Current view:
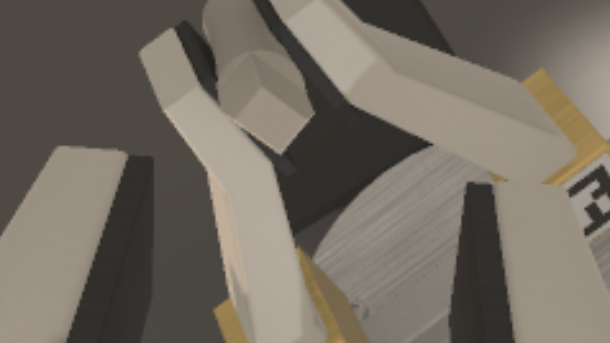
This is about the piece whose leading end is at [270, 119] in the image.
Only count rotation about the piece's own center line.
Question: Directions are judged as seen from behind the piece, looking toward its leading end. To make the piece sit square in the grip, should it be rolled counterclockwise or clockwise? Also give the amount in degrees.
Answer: 15 degrees counterclockwise
